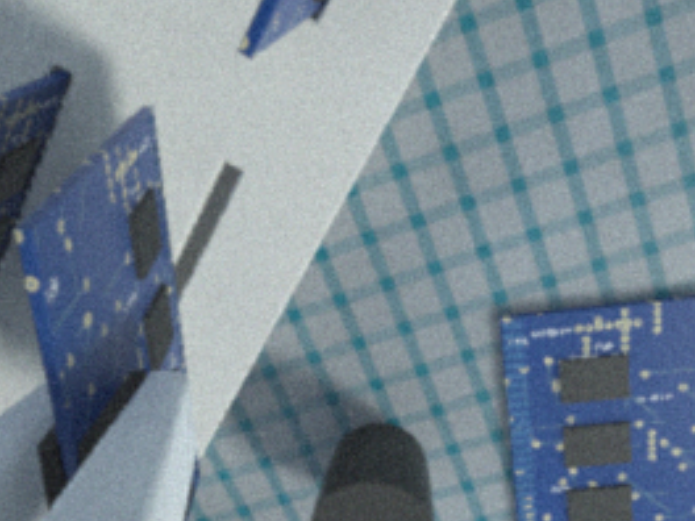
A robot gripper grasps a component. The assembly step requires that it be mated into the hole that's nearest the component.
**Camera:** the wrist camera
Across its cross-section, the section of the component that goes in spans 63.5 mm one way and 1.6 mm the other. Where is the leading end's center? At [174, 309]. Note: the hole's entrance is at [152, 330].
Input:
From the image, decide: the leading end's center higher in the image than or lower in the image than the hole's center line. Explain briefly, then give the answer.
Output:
Leading end at [174, 309], hole at [152, 330]
Gap along the axis ≈ 8.4 mm
Pushed straight in, it lands at [187, 291]
Its miss has a component of 40.1 px up in the image
Scale that way ≈ 5.52 px/mm
Offset = 40.1 / 5.52 = 7.3 mm
=> Higher
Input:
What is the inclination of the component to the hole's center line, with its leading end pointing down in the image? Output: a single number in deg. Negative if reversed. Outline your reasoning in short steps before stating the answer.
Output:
Leading end at [174, 309]
20 mm back along its center line: [148, 366]
If it were straight, that would be at [137, 363]
The difference has a component of 3.2 px down in the image
At about 6.48 px/mm, that's 3.2 / 6.48 = 0.5 mm
Its tail end leans asin(0.5 / 20) = 1° that way, so its leading end points up in the image
=> -1
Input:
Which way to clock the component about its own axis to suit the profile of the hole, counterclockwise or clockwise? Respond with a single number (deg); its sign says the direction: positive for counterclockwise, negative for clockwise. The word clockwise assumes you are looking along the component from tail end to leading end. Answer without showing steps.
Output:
-30
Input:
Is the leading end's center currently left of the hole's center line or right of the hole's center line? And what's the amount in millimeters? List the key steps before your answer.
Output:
Leading end at [174, 309], hole at [152, 330]
Gap along the axis ≈ 8.4 mm
Pushed straight in, it lands at [187, 291]
Its miss has a component of 39.9 px right
Scale that way ≈ 5.83 px/mm
Offset = 39.9 / 5.83 = 6.8 mm
=> 6.8 mm right
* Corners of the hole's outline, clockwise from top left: [223, 161], [241, 171], [92, 471], [77, 464]
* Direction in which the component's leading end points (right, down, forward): [-0.03, -0.48, 0.87]
